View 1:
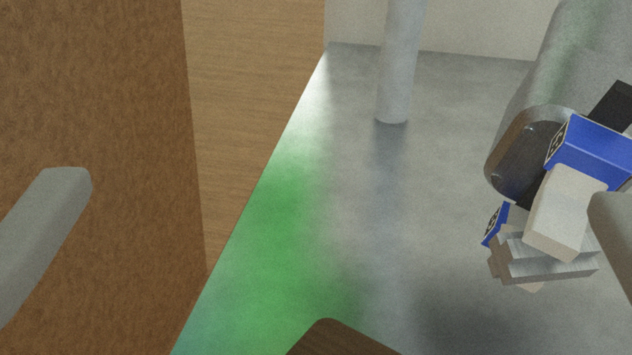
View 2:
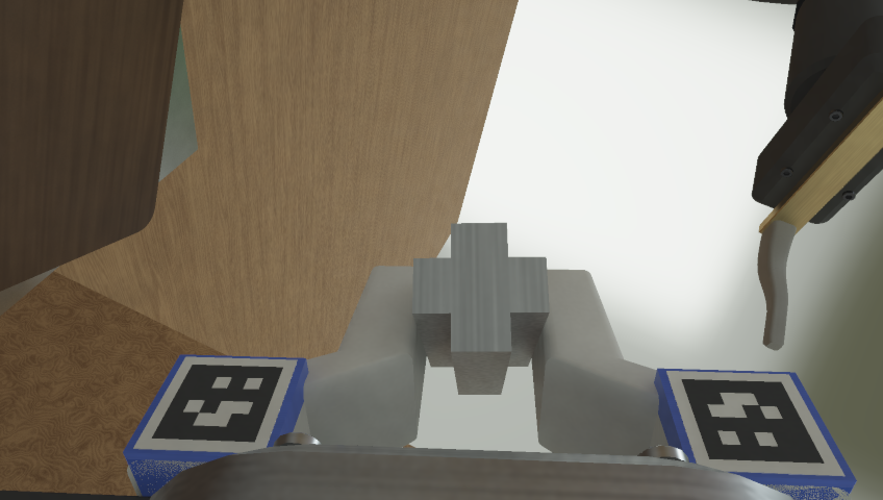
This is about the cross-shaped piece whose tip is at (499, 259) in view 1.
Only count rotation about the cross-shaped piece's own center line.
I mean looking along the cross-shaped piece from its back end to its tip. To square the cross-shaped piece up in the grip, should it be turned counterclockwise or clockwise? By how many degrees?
2° clockwise
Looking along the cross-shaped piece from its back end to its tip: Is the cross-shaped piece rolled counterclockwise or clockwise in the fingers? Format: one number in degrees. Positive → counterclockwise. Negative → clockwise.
+2
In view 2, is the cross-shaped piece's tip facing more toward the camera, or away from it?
Away
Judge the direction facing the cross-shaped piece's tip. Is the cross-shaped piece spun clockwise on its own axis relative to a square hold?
Yes
